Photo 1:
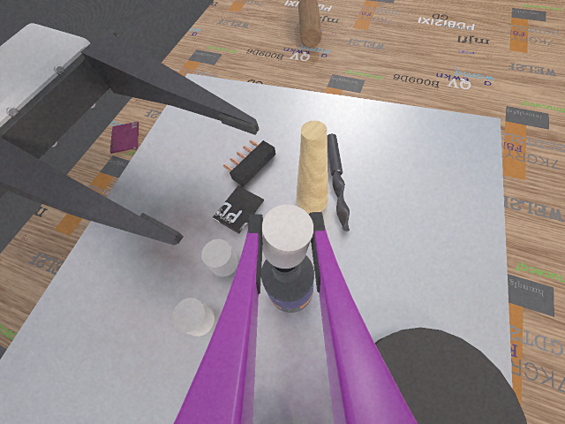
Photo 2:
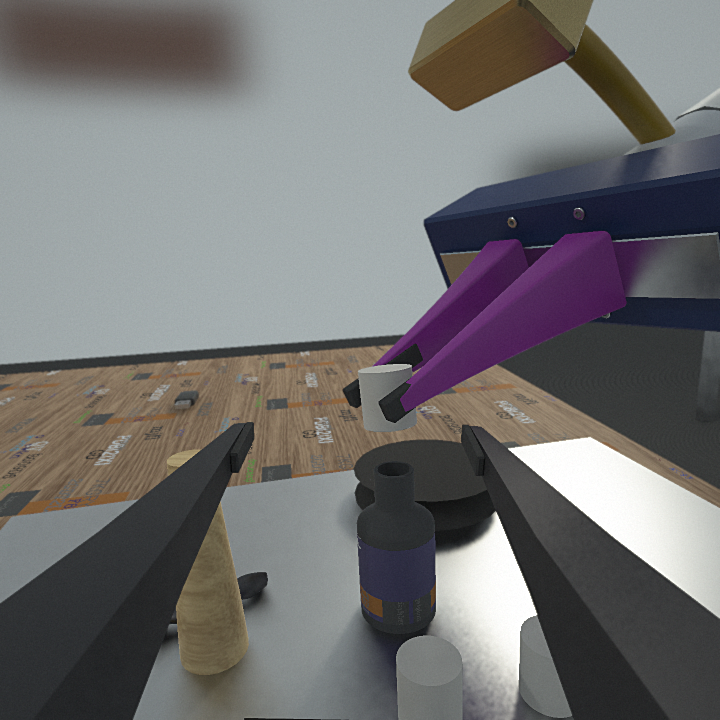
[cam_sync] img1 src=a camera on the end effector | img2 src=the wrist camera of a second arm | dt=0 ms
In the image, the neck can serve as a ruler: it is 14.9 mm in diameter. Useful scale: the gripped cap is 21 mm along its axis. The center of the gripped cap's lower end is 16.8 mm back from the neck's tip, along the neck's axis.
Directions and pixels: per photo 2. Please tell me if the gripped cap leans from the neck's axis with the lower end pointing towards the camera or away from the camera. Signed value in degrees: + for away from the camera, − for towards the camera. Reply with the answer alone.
-6

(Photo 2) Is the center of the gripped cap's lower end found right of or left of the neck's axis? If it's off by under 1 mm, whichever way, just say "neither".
neither

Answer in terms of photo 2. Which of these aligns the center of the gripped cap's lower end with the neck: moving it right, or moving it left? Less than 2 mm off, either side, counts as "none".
none

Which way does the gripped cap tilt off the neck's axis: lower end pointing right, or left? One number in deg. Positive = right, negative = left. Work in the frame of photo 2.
4

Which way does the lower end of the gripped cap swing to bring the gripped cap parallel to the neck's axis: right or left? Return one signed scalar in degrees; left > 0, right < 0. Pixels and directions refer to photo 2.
4

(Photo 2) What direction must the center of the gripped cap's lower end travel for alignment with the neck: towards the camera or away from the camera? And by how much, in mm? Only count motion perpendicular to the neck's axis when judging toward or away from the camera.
Towards, 1 mm
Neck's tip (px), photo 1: (284, 260)
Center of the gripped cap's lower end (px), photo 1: (284, 247)
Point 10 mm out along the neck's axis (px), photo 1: (283, 253)
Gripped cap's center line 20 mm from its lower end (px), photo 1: (287, 227)
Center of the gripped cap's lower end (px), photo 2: (390, 425)
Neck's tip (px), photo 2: (393, 469)
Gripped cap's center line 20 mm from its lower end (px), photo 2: (384, 370)
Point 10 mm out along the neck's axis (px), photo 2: (392, 443)
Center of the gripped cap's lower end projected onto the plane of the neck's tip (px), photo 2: (392, 468)
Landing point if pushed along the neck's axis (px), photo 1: (287, 260)

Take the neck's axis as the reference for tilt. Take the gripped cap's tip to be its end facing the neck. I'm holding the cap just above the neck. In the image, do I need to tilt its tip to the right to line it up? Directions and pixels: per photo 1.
Yes

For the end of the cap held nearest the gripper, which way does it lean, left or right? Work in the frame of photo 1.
right

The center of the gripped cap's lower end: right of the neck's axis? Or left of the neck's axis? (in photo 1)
Right

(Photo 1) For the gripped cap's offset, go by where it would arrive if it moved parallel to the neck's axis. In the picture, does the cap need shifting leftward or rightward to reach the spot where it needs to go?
It needs shifting leftward.
